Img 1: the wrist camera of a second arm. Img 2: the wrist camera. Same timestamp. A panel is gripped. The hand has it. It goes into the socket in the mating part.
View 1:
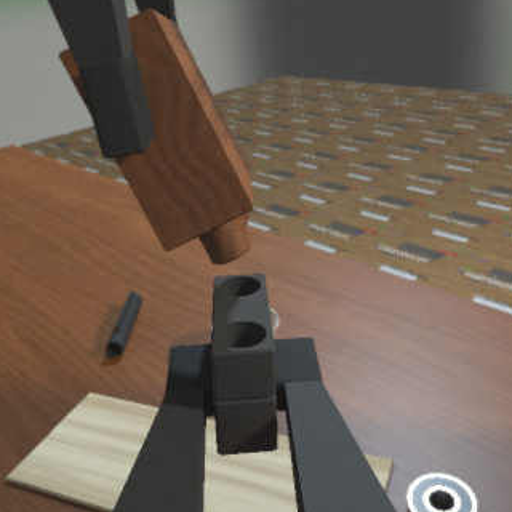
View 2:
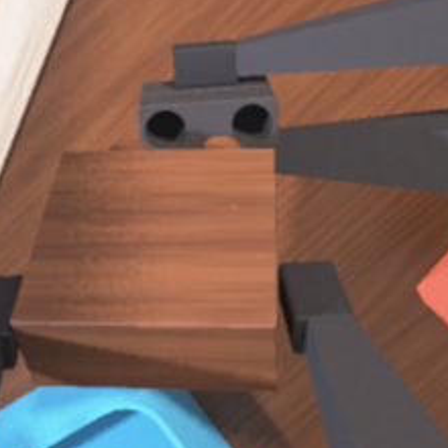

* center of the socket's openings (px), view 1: [241, 308]
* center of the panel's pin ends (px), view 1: [233, 240]
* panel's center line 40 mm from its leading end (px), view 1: [146, 74]
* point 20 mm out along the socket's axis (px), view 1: [236, 220]
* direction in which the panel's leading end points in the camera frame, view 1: [0.44, 0.88, 0.17]
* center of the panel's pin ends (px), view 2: [175, 150]
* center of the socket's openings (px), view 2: [209, 127]
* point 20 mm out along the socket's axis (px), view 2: [212, 156]
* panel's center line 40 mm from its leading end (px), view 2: [153, 312]
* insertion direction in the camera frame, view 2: [-0.01, -0.16, 0.99]
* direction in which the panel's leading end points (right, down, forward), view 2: [0.08, -0.55, 0.83]
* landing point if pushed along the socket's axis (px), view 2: [176, 133]
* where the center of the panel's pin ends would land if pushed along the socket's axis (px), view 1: [236, 291]
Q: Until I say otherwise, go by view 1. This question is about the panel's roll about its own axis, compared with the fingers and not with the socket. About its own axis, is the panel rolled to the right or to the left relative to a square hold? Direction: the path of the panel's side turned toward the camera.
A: right
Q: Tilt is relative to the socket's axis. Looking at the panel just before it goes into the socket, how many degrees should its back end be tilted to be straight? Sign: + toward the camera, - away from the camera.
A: +8°
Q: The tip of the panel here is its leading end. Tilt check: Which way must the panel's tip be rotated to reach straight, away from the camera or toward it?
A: The tip must be rotated 8° away from the camera.
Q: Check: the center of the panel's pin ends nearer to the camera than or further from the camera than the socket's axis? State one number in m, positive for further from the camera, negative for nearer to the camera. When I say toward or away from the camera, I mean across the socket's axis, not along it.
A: 0.0077
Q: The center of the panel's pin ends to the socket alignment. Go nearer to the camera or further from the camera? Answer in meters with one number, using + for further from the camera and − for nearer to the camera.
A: -0.0077
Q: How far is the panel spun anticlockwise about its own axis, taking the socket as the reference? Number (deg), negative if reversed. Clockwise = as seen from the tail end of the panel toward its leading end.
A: 1
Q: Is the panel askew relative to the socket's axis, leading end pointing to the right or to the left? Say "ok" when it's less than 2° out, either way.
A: right
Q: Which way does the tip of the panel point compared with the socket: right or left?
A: Right
